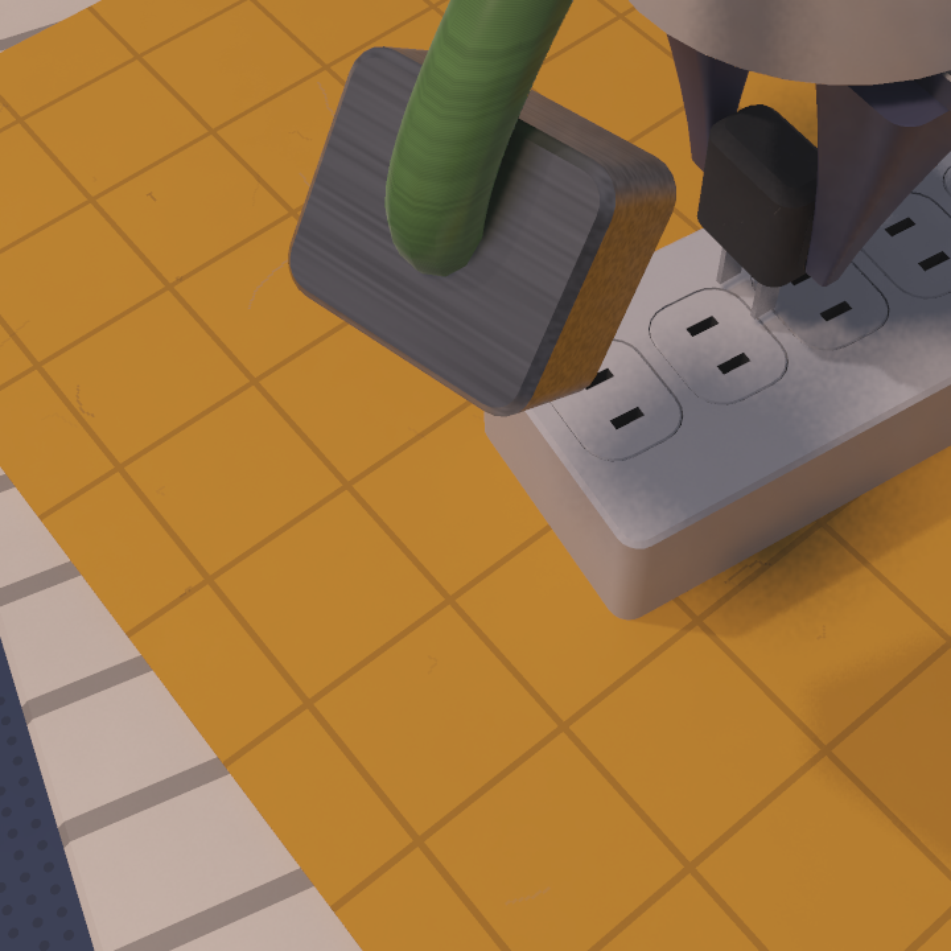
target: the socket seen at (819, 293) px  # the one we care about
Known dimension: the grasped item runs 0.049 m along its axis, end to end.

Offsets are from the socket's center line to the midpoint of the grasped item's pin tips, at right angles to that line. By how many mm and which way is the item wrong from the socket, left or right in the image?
16.8 mm left
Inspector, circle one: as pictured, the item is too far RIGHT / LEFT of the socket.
Left
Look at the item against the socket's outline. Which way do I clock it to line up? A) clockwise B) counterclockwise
A
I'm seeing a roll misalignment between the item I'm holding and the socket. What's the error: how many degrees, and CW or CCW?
4° CCW
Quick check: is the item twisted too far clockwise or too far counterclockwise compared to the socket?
counterclockwise
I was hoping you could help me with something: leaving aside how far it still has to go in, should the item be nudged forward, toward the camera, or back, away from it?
back
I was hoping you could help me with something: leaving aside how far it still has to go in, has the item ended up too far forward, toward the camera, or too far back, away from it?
forward
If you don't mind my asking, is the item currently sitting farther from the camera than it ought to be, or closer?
closer
